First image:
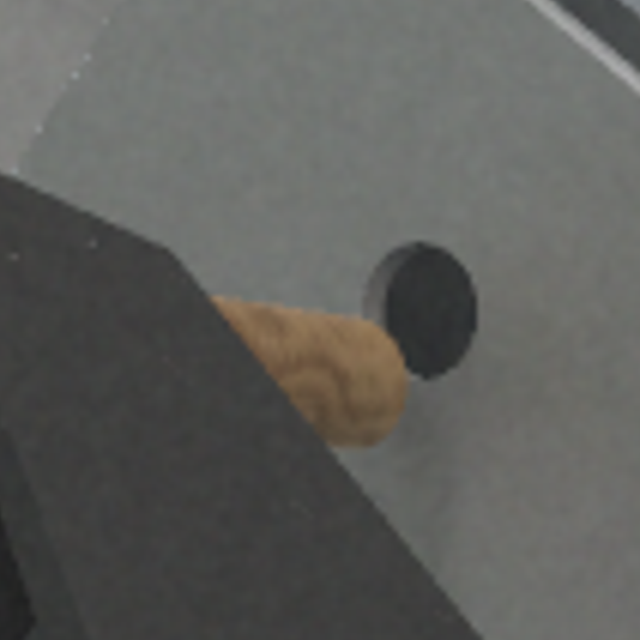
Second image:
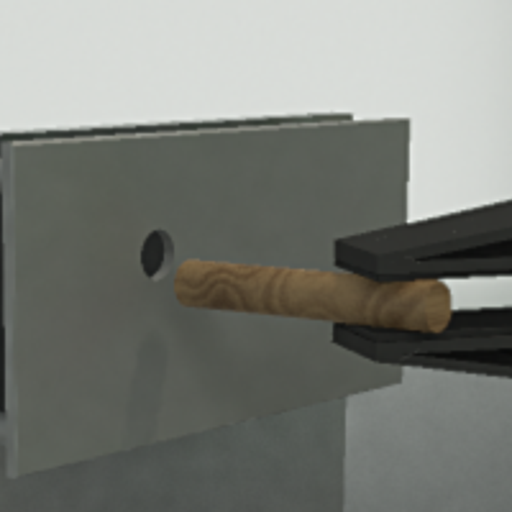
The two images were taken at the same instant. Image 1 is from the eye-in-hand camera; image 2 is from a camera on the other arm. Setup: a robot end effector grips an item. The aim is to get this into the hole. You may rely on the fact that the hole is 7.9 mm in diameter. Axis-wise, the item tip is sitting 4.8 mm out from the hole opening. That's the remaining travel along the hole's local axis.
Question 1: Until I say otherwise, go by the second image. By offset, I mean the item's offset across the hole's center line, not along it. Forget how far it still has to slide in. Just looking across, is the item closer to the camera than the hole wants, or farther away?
farther away
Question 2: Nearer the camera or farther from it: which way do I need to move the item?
Nearer the camera.
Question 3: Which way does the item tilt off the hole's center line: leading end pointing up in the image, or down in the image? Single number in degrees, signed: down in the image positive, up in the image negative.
2
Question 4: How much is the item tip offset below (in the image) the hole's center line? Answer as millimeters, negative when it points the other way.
3.8
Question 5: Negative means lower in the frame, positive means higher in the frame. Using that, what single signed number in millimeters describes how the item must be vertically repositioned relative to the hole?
+3.8 mm
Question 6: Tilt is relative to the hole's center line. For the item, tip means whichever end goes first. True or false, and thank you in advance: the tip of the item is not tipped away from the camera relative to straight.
True
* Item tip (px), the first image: x=350, y=383
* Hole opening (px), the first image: x=418, y=310
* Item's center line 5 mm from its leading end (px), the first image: x=299, y=376
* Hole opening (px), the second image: x=157, y=254
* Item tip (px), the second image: x=189, y=283
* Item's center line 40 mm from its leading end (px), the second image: x=404, y=303
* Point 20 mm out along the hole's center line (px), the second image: x=257, y=267
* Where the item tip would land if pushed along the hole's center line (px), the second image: x=165, y=280
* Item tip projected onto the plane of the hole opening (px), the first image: x=401, y=389
